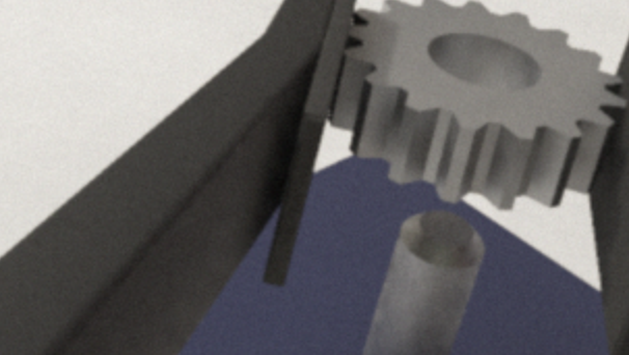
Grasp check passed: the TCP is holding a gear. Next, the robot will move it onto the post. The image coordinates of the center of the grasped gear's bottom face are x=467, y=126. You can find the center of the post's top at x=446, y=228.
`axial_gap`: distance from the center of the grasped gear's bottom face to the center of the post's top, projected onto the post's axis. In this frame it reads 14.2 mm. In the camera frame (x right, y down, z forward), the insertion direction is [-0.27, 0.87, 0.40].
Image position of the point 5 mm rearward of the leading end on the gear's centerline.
x=476, y=92
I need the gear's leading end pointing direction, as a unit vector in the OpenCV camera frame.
[-0.24, 0.89, 0.38]
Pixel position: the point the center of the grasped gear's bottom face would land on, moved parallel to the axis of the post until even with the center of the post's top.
x=438, y=217
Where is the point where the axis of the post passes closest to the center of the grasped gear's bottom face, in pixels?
x=475, y=137
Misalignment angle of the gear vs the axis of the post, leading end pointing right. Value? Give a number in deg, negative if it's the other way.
2
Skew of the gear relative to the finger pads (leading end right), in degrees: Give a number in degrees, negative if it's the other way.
2
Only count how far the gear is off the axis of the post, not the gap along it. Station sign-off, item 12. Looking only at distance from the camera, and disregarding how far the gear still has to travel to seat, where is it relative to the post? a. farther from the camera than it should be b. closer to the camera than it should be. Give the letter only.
a
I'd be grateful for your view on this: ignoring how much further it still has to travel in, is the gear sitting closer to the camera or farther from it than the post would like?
farther
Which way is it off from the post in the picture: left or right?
Left
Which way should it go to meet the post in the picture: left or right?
Right
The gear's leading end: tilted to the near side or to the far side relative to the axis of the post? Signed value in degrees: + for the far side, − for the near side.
-1
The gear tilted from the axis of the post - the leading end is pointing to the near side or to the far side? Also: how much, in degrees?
Near side, 1 deg
